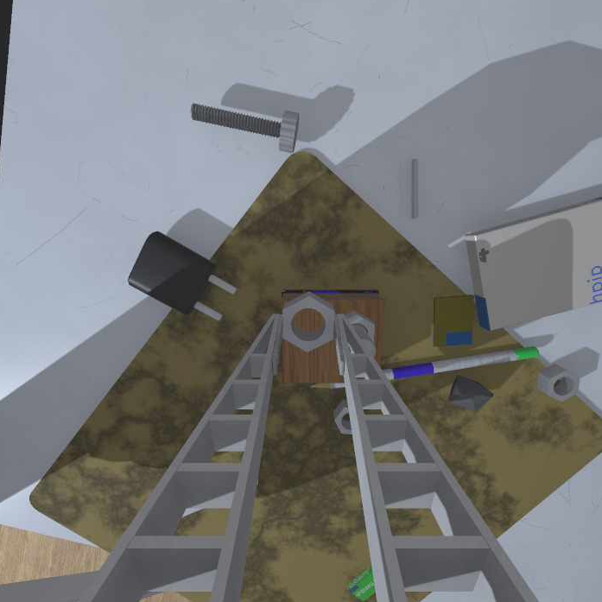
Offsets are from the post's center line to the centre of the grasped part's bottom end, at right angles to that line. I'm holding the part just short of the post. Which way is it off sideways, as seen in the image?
Left.

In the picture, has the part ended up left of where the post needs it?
Yes

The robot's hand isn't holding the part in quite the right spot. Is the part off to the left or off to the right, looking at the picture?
It's off to the left.

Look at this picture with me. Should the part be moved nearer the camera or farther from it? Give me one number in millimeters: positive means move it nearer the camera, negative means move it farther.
-25.9 mm

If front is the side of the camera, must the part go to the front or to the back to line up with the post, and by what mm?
To the back, 25.9 mm.
